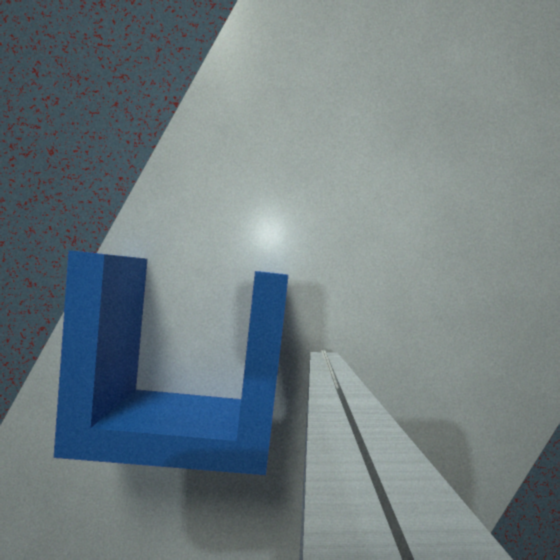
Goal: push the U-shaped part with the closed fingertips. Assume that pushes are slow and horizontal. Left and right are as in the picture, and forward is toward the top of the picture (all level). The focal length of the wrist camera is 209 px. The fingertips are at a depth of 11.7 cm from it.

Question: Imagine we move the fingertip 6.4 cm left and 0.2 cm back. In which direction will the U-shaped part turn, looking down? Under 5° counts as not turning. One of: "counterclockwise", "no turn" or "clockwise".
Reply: no turn

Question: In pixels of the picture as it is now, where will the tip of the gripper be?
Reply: (206, 366)
